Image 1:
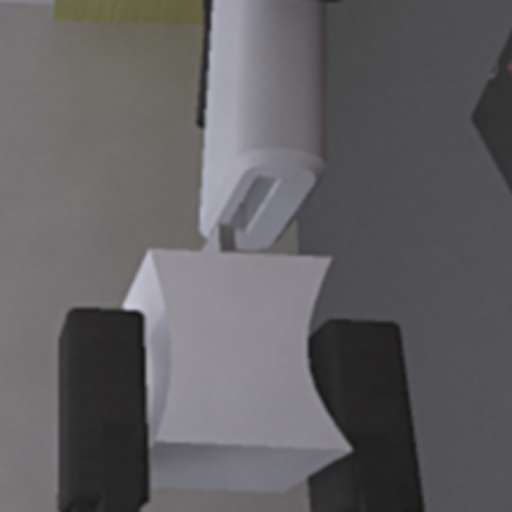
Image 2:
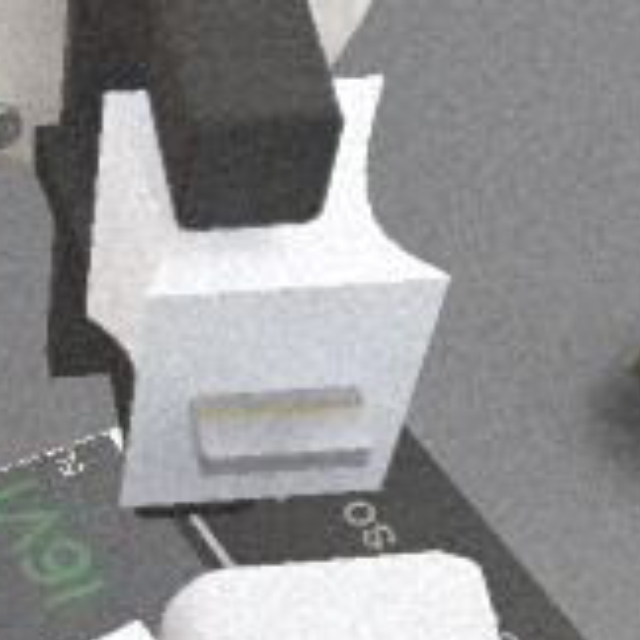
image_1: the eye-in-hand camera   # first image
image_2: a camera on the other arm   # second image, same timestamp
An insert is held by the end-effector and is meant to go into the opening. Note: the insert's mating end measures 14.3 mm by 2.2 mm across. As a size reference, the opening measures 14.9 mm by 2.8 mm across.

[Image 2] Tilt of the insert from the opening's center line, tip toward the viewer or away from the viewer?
toward
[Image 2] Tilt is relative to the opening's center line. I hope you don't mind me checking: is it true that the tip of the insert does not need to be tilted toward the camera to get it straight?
Yes
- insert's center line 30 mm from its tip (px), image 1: (223, 450)
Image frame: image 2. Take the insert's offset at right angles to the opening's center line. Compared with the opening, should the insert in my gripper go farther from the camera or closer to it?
It should go farther from the camera.
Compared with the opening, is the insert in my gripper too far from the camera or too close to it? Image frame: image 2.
It's too close to the camera.
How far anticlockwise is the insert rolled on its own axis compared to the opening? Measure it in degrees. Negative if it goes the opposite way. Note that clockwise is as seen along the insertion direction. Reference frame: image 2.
0.0
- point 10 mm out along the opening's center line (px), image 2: (286, 491)
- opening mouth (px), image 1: (251, 206)
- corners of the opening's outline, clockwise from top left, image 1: (258, 177), (278, 179), (245, 232), (227, 229)
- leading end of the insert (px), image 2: (288, 462)
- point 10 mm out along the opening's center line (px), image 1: (249, 265)
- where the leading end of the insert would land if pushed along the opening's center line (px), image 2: (306, 547)
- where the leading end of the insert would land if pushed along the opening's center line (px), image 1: (214, 195)
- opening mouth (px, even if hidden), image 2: (307, 587)
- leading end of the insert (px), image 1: (211, 246)
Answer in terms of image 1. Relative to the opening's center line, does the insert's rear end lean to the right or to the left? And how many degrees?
right, 5.5 deg
